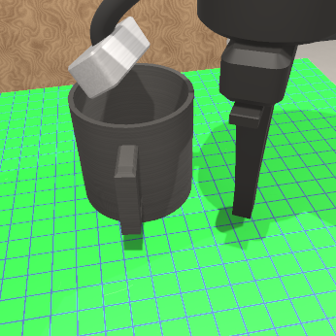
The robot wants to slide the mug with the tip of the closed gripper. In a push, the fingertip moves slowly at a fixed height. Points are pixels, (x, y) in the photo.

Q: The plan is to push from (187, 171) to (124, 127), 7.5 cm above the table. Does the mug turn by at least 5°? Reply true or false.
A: true
